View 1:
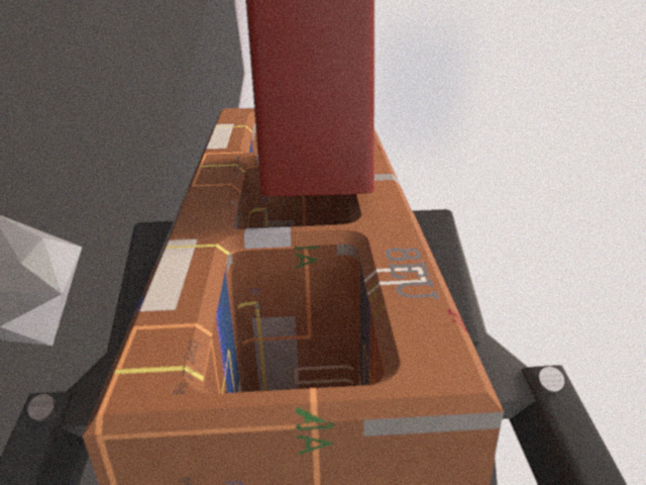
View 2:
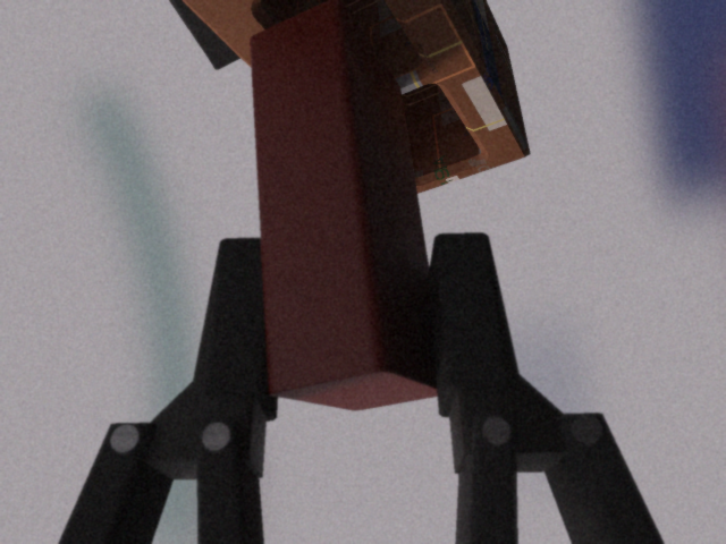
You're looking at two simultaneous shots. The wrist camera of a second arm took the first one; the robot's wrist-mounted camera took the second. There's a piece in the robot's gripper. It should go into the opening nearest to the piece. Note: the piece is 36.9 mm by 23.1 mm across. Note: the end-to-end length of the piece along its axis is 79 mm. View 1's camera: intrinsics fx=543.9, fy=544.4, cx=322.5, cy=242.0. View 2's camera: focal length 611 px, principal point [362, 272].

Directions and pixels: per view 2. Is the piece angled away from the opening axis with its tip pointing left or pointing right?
left
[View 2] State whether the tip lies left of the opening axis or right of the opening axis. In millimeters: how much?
left, 4 mm
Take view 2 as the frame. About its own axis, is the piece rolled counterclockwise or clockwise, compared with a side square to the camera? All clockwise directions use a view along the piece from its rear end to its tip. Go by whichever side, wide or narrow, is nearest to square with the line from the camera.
counterclockwise
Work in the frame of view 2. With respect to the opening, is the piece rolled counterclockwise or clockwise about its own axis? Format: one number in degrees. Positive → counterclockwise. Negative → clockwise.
-4
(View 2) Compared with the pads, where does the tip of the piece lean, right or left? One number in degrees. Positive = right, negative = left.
-5
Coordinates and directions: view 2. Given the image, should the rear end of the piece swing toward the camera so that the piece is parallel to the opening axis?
yes
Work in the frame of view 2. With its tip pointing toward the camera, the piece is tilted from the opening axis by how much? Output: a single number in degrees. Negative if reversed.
5
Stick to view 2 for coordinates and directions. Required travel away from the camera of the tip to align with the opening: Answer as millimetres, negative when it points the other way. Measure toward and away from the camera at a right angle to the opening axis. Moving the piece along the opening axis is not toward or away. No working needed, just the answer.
-5
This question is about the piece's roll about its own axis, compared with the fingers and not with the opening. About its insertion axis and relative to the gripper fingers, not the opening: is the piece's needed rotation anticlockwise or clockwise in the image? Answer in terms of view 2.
clockwise
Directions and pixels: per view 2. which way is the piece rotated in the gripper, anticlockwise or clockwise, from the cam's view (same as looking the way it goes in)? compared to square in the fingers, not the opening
anticlockwise
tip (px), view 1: [319, 170]
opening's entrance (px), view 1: [292, 185]
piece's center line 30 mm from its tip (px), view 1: [313, 31]
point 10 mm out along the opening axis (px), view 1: [289, 142]
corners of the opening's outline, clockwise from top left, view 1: [245, 158], [338, 154], [353, 219], [231, 225]
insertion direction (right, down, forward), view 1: [0.02, 0.88, 0.48]
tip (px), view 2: [330, 66]
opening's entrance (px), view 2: [347, 41]
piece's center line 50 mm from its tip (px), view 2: [352, 258]
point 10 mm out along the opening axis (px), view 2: [349, 73]
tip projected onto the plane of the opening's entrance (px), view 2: [330, 59]
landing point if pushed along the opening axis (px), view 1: [319, 179]
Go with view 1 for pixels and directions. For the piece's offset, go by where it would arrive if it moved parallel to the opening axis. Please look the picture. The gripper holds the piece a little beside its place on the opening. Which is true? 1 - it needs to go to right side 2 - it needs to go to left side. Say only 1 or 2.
2
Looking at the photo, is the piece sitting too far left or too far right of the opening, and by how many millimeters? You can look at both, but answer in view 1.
Too far right, 6 mm
